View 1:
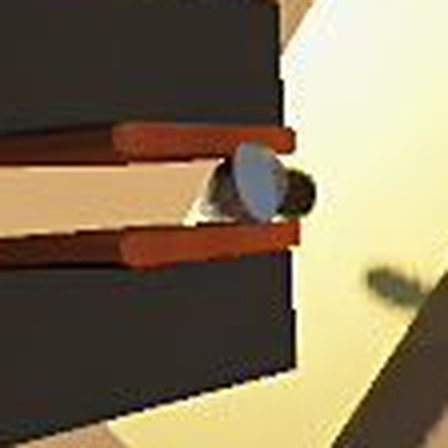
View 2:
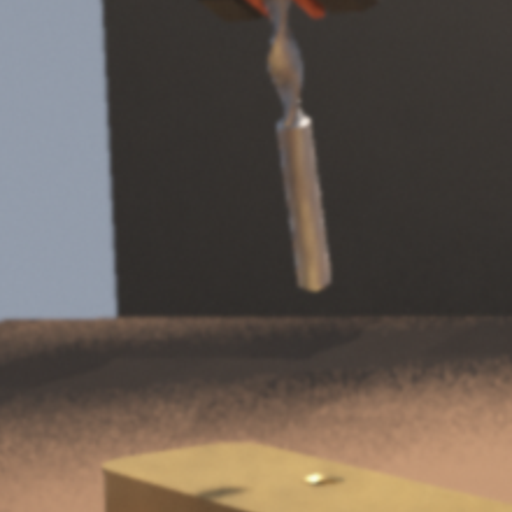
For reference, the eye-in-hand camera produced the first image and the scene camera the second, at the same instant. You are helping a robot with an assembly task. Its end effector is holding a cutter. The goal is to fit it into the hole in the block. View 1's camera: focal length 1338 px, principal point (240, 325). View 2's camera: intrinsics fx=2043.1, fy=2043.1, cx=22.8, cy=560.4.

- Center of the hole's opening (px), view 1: (291, 194)
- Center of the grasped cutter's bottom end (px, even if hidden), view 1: (221, 201)
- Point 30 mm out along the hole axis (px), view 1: (228, 195)
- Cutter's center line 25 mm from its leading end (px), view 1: (230, 196)
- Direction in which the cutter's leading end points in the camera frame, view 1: [-0.05, -0.07, 1.00]
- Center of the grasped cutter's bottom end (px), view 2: (315, 284)
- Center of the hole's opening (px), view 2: (322, 480)
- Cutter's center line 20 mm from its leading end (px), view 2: (299, 166)
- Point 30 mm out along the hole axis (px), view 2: (318, 295)
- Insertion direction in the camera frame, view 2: [0.06, 0.97, 0.23]
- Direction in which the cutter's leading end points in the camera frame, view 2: [0.19, 0.85, 0.49]
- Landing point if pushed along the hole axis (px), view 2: (320, 479)
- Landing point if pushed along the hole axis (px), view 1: (288, 199)
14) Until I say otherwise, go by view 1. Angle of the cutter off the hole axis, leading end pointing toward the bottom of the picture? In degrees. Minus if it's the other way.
2
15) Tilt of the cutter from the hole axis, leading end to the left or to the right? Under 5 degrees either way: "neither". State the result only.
Left
